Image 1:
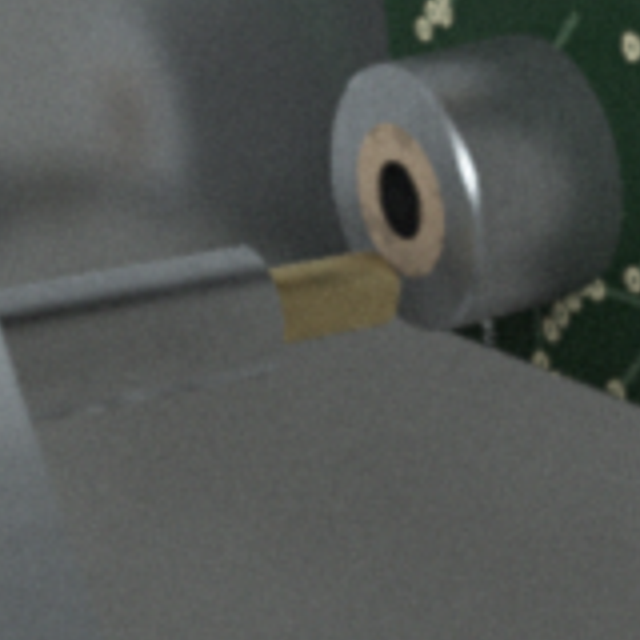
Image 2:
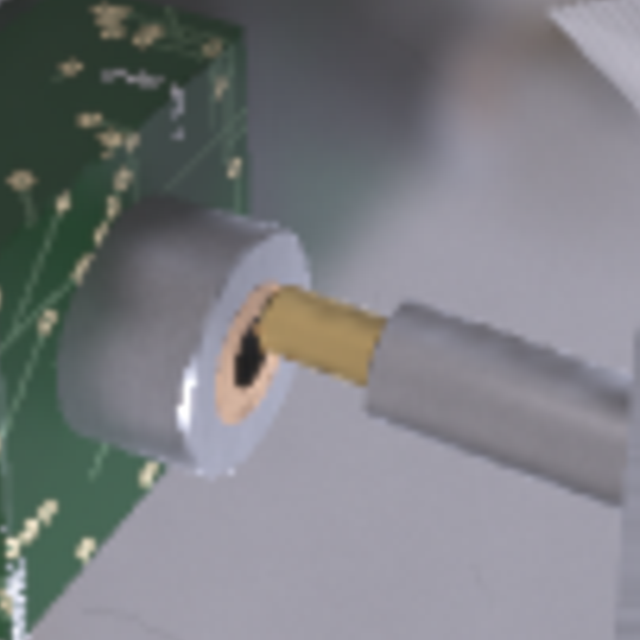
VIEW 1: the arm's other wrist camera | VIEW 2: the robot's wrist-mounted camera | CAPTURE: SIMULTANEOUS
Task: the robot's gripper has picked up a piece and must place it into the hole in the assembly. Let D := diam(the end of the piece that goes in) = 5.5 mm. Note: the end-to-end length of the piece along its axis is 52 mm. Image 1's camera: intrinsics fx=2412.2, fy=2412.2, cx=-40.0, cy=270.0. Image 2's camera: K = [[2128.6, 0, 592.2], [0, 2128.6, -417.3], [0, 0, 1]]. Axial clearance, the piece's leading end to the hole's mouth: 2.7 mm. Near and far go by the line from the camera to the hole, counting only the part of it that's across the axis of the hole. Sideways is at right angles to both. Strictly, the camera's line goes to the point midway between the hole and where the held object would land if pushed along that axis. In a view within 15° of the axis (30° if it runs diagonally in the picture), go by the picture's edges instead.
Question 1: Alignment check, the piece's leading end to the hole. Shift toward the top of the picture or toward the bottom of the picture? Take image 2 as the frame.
Down
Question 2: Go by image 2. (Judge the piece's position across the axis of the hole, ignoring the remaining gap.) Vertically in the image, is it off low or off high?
High
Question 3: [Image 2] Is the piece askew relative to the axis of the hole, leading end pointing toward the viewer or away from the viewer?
Toward
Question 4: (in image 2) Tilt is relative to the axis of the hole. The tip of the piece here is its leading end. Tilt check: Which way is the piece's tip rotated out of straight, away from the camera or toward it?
The tip is rotated 3° toward the camera.
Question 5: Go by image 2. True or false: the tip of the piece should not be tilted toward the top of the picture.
True
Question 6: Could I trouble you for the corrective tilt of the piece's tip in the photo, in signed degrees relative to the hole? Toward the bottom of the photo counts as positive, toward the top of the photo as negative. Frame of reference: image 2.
+3°
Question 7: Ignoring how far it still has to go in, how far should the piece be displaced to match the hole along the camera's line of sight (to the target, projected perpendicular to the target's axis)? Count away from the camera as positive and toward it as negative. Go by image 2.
+4.9 mm
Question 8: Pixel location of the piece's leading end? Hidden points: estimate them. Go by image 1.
(386, 285)
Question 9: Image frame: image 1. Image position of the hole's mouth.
(399, 200)
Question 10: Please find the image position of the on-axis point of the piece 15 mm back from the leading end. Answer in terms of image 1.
(200, 321)
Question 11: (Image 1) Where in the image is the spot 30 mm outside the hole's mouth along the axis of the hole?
(23, 294)
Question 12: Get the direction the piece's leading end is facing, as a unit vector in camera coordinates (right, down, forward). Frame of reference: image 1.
[0.93, -0.16, 0.34]
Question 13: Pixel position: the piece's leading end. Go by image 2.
(269, 314)
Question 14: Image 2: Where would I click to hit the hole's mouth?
(252, 352)
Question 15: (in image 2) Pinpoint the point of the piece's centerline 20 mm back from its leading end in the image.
(496, 396)
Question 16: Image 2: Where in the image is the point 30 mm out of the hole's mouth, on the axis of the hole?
(590, 456)
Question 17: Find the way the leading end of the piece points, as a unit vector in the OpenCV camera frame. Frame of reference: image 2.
[-0.92, -0.20, 0.32]
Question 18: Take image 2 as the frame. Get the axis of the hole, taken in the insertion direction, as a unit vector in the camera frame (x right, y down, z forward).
[-0.93, -0.14, 0.35]
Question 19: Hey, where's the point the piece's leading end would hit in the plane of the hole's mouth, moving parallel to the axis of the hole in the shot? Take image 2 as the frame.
(240, 306)
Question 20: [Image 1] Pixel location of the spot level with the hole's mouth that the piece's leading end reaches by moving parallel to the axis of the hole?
(418, 277)
